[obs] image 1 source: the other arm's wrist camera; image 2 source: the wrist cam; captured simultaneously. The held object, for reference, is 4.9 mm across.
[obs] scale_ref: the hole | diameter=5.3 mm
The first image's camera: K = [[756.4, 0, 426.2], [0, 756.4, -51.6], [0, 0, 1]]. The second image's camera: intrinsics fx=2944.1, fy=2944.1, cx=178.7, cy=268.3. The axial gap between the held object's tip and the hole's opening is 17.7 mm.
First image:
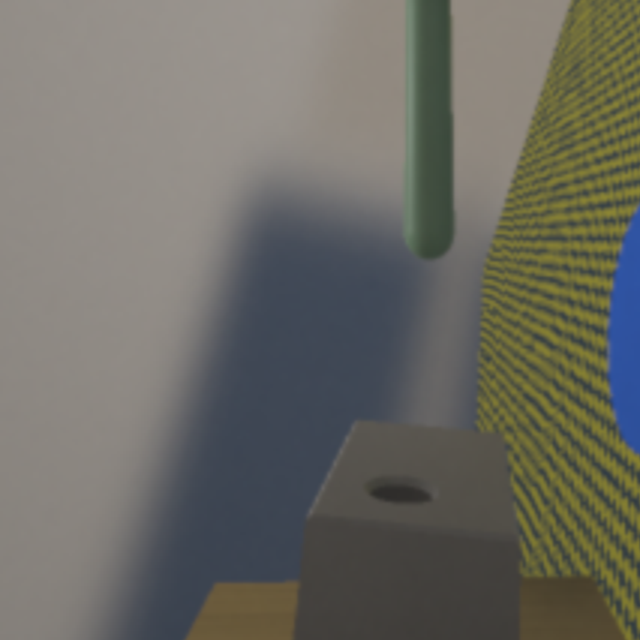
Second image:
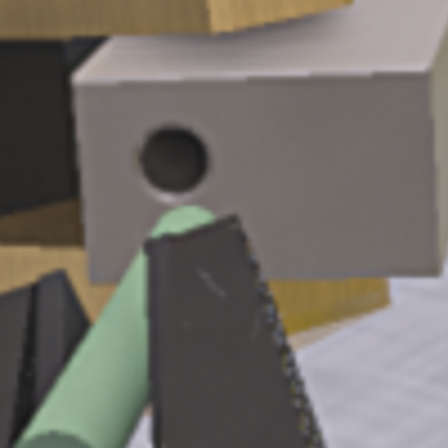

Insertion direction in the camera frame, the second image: [0.16, -0.27, 0.95]

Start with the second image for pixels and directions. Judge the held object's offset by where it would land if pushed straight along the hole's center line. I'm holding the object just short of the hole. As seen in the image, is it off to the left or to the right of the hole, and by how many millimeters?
To the right, 4.4 mm

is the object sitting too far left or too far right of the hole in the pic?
too far right

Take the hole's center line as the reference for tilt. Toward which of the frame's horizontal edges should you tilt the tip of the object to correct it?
Toward the top edge

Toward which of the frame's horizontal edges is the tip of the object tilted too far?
Toward the bottom edge
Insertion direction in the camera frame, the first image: [-0.07, 0.95, -0.32]

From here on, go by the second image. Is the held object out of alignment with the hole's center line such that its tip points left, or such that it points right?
Left

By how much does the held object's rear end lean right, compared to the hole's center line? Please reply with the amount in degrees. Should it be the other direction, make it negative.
3
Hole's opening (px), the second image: (173, 162)
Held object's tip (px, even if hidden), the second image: (192, 235)
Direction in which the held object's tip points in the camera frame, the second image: [0.11, -0.20, 0.97]
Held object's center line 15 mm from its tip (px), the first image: (429, 104)
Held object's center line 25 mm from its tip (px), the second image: (149, 312)
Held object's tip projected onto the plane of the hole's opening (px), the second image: (230, 173)
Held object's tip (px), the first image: (429, 259)
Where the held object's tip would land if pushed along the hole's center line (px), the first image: (416, 472)
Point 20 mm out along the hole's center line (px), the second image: (124, 231)
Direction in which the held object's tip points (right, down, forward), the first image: [0.00, 0.93, -0.37]
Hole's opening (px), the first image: (401, 489)

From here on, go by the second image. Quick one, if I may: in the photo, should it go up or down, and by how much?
Up, 0.7 mm

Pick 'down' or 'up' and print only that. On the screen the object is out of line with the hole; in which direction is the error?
down
